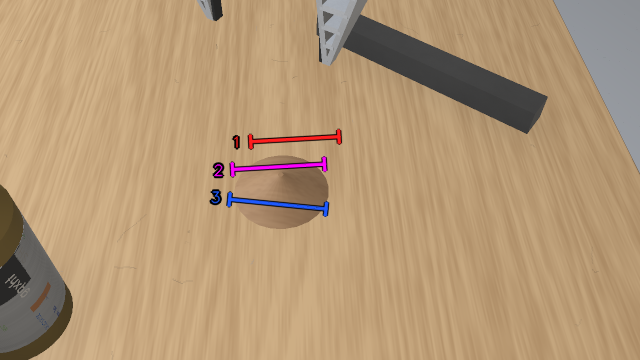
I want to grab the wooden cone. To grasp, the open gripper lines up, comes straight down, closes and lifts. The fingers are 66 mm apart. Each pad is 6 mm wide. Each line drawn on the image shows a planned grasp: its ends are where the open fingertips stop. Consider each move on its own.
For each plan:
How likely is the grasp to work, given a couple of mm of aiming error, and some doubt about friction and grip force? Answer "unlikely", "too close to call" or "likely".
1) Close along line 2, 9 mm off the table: unlikely
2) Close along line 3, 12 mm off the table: unlikely
